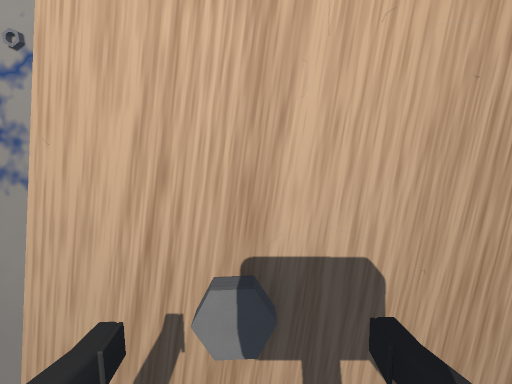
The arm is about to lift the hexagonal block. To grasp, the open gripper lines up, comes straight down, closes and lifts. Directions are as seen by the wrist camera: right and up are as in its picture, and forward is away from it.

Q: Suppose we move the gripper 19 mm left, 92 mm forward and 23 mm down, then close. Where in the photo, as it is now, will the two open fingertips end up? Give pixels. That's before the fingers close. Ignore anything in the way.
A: (149, 314) and (293, 312)

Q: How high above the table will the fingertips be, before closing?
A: 16 mm

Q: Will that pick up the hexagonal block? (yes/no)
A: yes

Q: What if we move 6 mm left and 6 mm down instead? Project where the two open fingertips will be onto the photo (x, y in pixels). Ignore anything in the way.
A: (108, 354) and (352, 350)

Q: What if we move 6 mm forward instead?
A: (131, 331) and (363, 327)
